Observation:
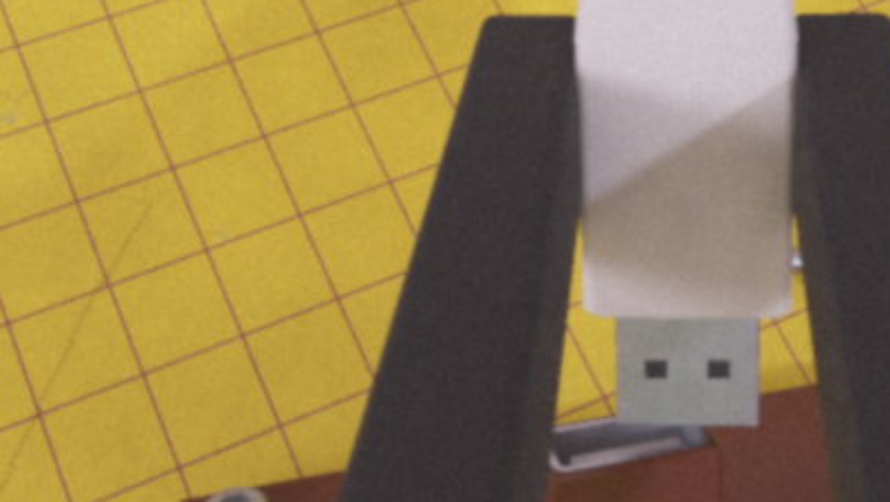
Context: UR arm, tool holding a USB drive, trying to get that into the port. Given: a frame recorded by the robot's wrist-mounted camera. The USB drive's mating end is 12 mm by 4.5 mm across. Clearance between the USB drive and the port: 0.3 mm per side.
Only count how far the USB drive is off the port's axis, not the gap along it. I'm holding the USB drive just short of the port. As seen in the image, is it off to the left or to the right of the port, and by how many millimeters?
To the right, 5.5 mm

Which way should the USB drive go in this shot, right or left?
It should go left.

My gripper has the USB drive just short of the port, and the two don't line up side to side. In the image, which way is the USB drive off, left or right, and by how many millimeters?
Right, 5.5 mm

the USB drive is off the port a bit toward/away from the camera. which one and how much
away, 1.6 mm

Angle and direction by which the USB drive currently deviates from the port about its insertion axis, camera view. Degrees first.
19.0° clockwise

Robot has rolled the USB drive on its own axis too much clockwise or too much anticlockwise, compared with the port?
clockwise
